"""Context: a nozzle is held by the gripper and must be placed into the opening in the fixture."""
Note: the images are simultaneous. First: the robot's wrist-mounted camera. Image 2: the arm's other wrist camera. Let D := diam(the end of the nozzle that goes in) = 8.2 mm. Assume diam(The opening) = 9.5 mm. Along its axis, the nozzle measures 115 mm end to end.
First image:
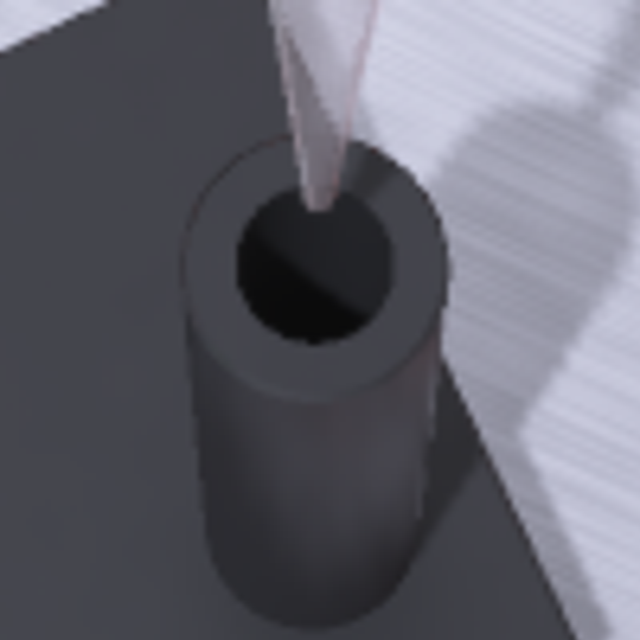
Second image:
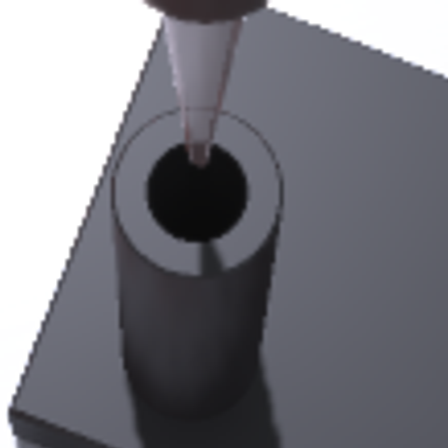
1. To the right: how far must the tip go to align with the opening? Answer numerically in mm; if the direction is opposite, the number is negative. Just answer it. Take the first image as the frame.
0
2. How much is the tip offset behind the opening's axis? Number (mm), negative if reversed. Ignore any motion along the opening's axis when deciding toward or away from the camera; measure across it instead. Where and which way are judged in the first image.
0
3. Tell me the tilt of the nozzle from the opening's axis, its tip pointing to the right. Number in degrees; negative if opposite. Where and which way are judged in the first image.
0
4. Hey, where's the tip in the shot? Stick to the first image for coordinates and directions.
[319, 197]
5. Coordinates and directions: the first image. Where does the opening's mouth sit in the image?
[315, 264]
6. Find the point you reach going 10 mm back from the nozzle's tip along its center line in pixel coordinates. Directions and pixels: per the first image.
[321, 112]
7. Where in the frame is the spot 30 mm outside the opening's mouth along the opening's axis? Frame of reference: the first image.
[318, 2]
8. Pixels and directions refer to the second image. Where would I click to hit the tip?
[198, 156]
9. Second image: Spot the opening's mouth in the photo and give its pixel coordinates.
[197, 192]
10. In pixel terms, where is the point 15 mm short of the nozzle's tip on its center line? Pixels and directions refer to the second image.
[201, 76]
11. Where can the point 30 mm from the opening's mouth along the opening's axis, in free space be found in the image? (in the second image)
[203, 29]
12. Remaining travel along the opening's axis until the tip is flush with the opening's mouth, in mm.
8 mm
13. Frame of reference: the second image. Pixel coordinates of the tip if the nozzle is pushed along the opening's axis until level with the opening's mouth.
[197, 195]
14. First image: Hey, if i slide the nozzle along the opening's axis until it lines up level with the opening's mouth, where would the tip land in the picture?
[318, 260]
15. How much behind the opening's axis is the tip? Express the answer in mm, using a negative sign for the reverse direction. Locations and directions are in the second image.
0
